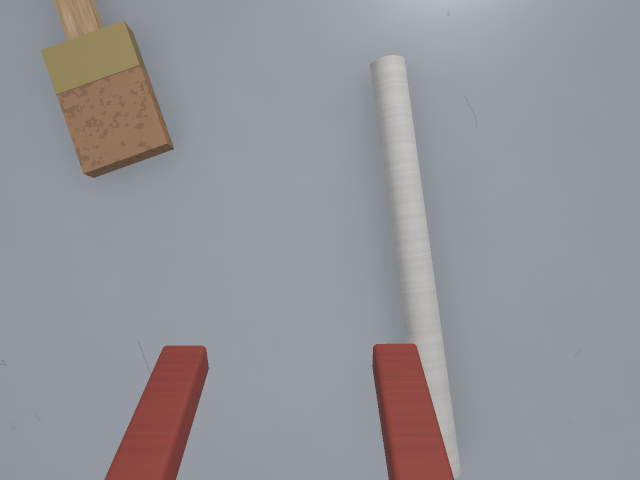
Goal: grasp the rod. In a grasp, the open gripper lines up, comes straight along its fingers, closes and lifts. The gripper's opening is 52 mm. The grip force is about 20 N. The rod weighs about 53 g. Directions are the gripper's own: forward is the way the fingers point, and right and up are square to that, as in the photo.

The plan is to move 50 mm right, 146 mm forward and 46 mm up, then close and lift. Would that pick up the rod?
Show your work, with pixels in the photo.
Open fingertips: (345, 113) and (442, 112)
Their height above the table: 8 mm
Way in: clear.
The fingers overlap it by 15 mm from their tips.
Width at the pads: 19 mm
Once gripped, the pads press on it about 5° from head-on.
Weight: about 53 g
Center of mass: (413, 261)
The pads can hold that.
Answer: Yes.
